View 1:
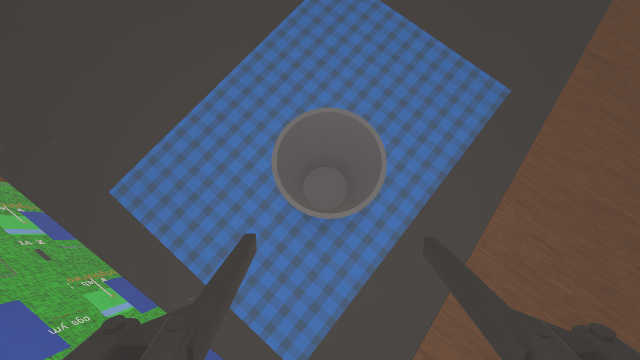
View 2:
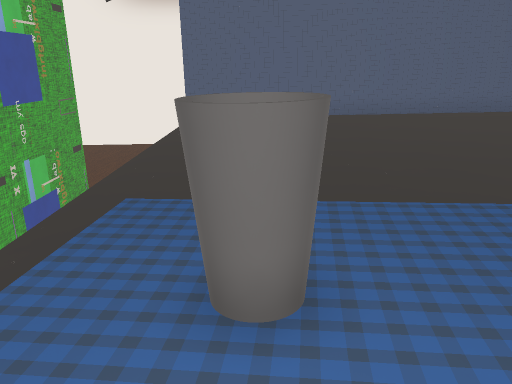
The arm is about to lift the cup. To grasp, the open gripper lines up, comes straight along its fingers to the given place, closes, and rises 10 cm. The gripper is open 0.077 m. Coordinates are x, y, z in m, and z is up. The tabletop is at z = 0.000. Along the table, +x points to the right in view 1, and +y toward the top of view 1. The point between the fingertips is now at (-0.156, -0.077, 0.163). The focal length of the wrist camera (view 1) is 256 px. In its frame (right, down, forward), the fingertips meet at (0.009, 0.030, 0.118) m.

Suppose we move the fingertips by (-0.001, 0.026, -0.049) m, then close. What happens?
It slips out as the fingers close.

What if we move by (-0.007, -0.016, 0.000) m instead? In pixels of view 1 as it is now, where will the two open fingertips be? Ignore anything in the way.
(237, 280) and (409, 283)

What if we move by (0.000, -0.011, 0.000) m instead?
(255, 268) and (425, 271)

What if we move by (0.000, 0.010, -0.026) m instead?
(268, 223) and (403, 225)

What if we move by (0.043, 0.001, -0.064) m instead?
(338, 237) and (447, 239)

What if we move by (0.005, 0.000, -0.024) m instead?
(276, 241) and (415, 243)

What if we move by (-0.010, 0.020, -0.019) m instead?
(247, 203) and (388, 206)

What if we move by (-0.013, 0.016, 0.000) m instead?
(230, 207) and (393, 210)

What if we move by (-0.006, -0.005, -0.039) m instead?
(261, 249) and (388, 251)
